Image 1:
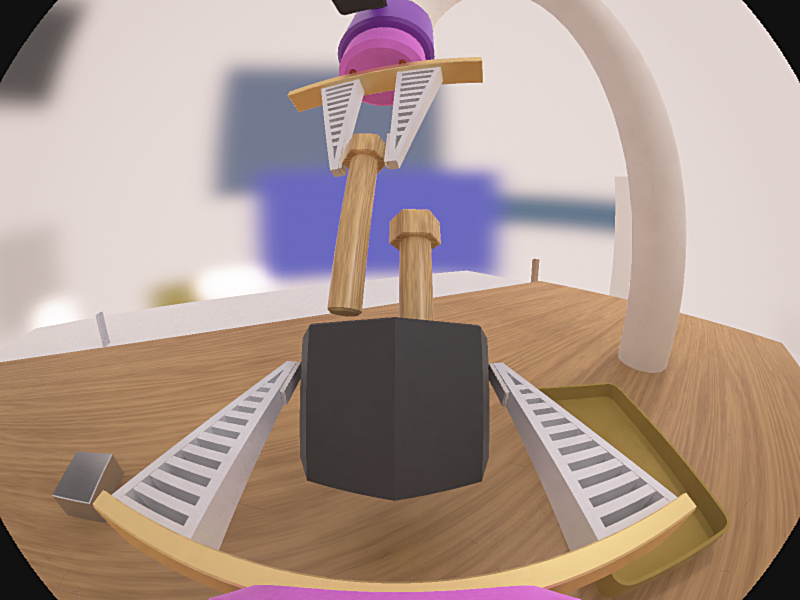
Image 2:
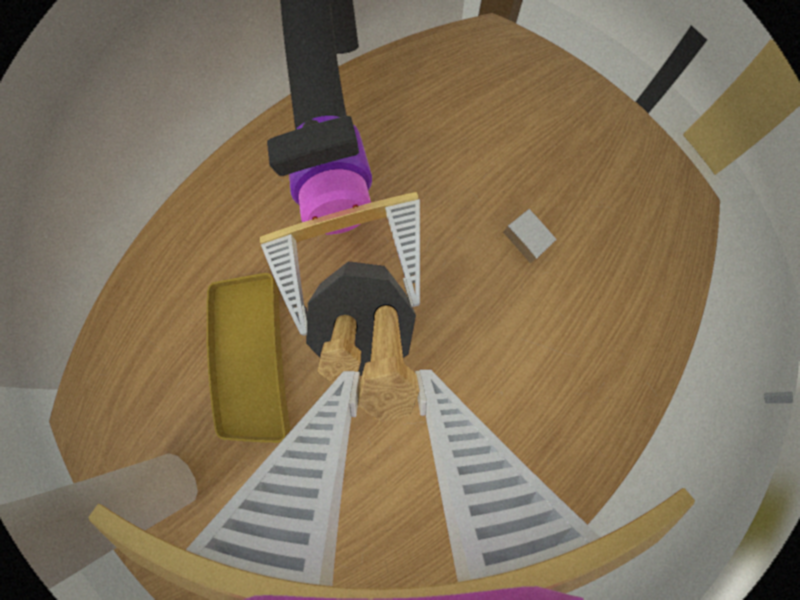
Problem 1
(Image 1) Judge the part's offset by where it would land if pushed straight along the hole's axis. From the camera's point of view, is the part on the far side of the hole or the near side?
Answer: The near side

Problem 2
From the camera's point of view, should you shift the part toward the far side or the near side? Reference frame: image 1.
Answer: The far side

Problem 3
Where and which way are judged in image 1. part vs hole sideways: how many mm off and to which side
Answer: 1.1 mm, left

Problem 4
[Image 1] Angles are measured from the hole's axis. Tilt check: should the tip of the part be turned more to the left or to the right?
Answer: right

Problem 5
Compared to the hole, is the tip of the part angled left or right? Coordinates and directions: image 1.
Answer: Left.

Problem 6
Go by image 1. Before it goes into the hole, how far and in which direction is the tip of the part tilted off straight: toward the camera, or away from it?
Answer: 3° away from the camera

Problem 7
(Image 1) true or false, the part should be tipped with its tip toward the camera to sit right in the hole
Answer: true

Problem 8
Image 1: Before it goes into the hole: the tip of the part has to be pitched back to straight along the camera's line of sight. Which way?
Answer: Toward the lens
